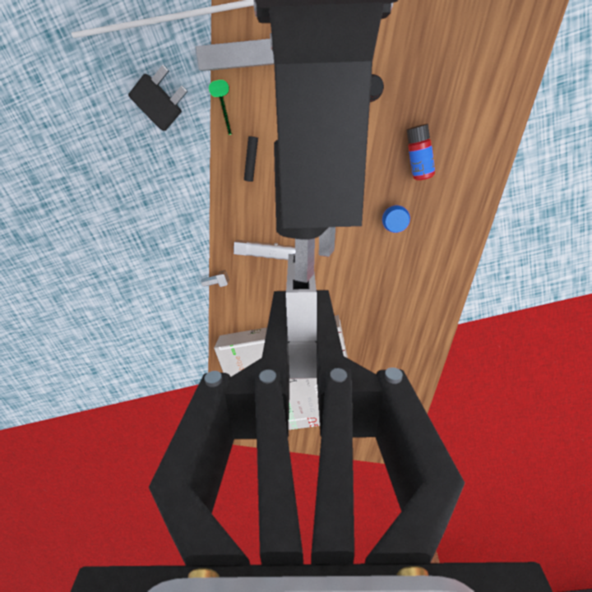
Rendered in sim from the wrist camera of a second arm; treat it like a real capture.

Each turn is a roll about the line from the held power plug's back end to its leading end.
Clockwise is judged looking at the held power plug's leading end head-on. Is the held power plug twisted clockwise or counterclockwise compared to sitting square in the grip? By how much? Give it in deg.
23° counterclockwise

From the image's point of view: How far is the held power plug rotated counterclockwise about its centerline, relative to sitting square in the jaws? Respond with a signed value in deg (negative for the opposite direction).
-23

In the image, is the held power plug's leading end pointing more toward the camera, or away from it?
Away

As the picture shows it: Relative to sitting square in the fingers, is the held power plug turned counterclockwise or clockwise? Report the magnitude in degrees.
23° clockwise
